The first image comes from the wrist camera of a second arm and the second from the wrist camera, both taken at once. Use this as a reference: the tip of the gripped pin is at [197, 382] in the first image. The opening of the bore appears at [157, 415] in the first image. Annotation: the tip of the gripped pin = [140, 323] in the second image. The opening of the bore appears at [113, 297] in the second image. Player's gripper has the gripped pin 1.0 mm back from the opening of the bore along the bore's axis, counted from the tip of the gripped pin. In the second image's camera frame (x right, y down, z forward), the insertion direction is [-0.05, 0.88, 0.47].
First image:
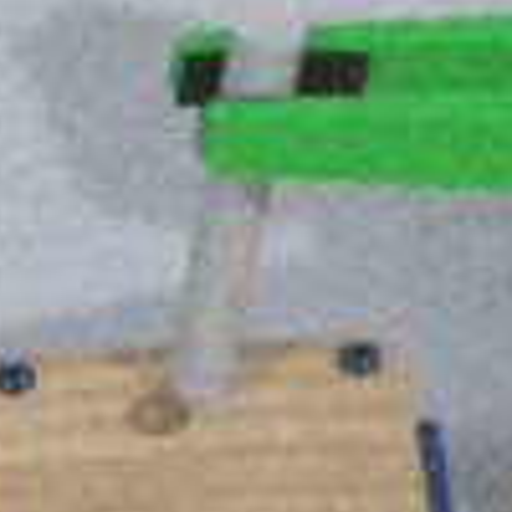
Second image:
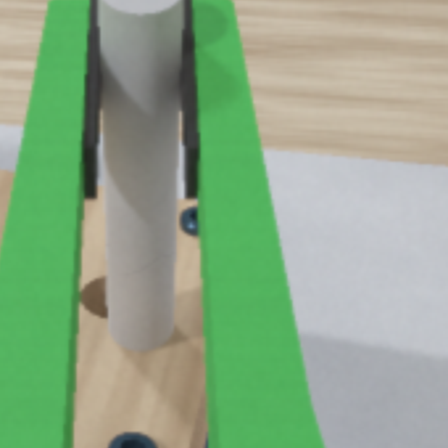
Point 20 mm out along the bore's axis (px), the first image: [147, 279]
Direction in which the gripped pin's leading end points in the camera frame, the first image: [-0.16, 0.81, 0.57]
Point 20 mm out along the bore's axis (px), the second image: [119, 161]
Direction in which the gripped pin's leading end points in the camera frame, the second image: [0.00, 0.77, 0.64]
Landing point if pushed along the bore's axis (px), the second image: [140, 329]
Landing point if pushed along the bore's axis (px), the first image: [197, 389]
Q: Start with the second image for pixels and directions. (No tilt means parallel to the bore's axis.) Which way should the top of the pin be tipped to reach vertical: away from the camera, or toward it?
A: away
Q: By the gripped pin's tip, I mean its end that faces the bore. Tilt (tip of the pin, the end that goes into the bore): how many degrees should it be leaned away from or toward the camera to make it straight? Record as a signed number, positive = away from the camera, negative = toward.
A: -12°
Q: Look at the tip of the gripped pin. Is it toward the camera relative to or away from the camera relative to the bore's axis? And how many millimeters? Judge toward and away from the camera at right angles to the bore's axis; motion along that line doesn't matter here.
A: Toward, 5.7 mm
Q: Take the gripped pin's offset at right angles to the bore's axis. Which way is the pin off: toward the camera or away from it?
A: Toward the camera, 5.7 mm.
